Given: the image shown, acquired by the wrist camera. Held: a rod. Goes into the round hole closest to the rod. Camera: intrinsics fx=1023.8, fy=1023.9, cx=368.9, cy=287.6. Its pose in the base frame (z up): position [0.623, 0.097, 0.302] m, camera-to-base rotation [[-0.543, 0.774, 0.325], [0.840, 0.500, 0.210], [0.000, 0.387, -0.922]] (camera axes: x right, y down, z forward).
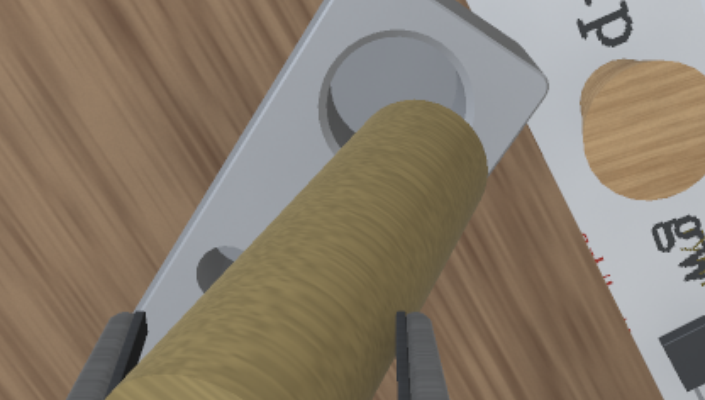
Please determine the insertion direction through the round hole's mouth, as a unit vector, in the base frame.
[0.00, 0.00, -1.00]
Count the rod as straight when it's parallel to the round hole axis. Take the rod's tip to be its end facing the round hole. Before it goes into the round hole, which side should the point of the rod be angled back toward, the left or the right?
It should be angled back toward the left.
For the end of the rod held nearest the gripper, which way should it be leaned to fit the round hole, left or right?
right
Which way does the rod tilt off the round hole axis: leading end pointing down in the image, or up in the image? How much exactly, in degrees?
6° up
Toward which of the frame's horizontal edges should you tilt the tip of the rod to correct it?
Toward the bottom edge
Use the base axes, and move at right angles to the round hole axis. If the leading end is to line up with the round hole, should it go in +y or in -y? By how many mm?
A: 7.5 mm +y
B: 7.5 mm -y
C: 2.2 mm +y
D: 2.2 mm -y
B
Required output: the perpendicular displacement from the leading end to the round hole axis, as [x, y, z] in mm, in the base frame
[-3.1, -7.5, 0.0]
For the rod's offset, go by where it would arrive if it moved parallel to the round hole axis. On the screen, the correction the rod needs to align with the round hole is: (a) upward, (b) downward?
(a) upward
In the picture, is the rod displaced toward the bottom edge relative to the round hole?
Yes
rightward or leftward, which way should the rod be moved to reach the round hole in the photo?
leftward
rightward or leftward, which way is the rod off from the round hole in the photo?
rightward
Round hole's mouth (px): x=396, y=109
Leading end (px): x=419, y=166
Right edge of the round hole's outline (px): x=466, y=109
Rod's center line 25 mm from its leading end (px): x=387, y=210
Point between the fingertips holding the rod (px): x=271, y=321
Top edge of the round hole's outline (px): x=397, y=38
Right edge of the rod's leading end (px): x=487, y=174
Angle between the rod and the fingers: 18°
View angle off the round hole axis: 13°
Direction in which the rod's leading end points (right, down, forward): [0.30, -0.46, 0.84]
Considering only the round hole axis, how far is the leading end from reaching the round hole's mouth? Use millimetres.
Hard to tell when looking along the axis: about 6 to 33 mm. A side view would settle it.
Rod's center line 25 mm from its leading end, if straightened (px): x=425, y=201
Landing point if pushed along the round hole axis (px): x=414, y=135
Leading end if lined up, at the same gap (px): x=399, y=137
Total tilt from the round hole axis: 18°
